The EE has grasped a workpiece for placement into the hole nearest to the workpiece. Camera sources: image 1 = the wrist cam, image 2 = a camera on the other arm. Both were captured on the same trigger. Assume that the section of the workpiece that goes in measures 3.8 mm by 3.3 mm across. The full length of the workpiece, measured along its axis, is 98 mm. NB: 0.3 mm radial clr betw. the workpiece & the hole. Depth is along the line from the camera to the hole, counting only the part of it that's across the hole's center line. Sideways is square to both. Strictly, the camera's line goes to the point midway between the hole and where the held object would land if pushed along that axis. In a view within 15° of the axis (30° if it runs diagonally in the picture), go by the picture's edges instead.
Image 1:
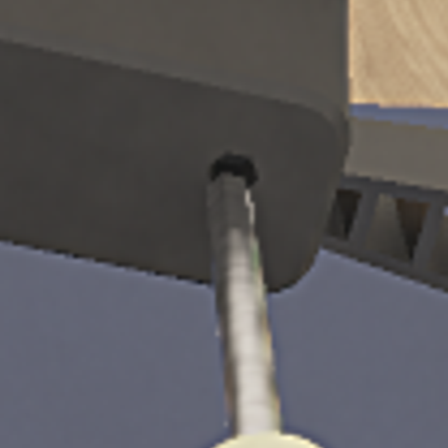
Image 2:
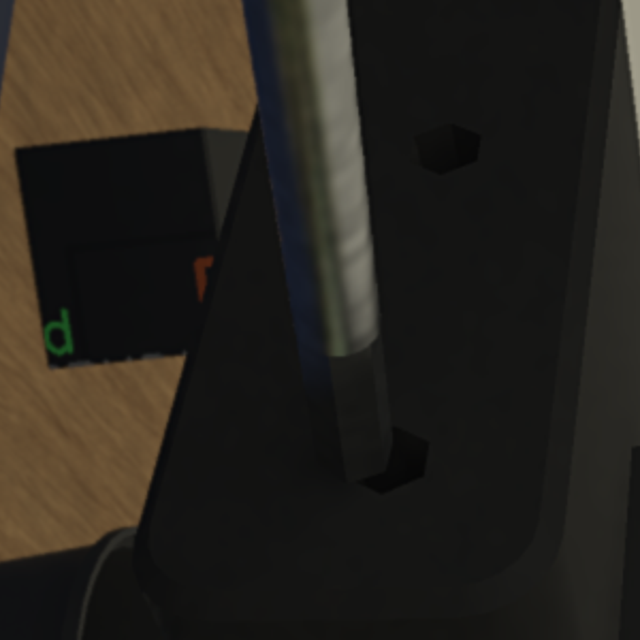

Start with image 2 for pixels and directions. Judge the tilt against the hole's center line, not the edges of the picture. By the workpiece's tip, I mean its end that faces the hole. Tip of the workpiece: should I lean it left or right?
Right.

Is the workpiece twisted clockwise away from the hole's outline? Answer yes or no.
Yes

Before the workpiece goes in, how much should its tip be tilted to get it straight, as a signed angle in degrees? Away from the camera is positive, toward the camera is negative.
-5.5°

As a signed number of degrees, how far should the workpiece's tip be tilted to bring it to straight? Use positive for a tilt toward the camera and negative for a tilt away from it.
+5.5°

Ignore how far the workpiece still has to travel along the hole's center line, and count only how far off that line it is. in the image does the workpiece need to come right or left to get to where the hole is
right

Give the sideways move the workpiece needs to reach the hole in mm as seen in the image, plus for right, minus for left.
+1 mm

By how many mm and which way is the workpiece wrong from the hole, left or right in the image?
1 mm left
